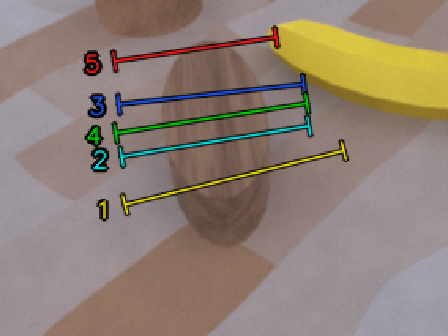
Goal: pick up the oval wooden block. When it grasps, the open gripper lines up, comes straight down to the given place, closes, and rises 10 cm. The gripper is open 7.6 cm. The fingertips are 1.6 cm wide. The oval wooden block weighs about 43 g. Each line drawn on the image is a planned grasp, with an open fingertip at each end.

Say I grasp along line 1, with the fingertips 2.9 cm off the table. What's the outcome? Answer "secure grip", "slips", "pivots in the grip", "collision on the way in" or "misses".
misses
